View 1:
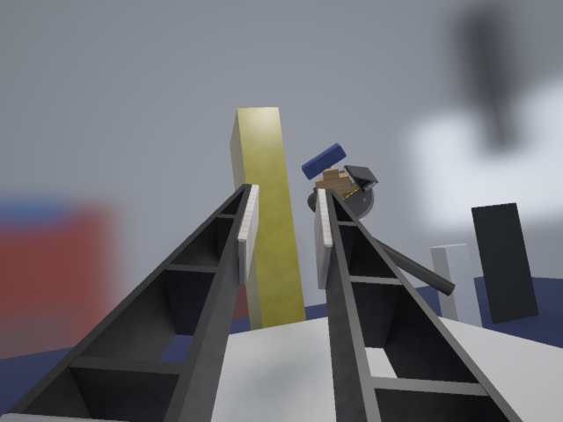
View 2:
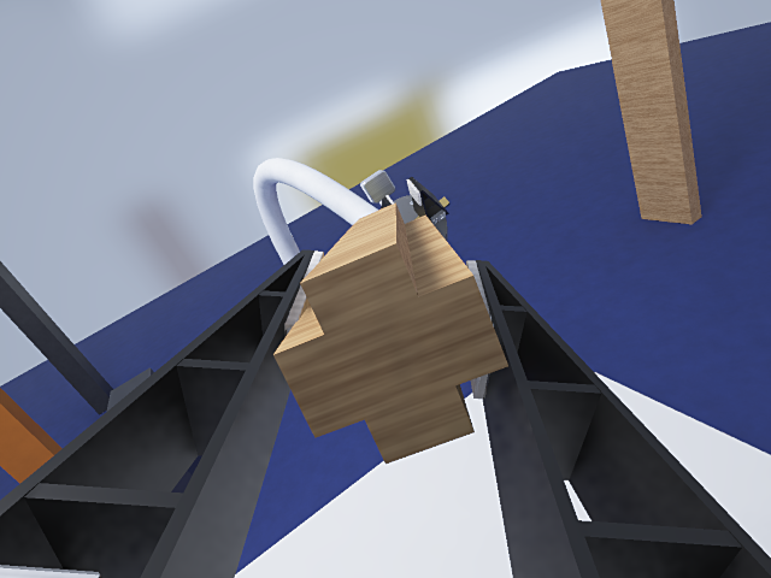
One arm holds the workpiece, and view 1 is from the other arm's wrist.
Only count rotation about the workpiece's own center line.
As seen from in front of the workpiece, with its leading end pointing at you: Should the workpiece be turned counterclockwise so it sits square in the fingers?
Yes
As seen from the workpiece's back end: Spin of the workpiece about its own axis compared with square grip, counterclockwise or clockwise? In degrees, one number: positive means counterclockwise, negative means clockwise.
26
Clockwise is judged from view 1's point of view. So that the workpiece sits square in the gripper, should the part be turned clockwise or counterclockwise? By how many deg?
Counterclockwise, 26°
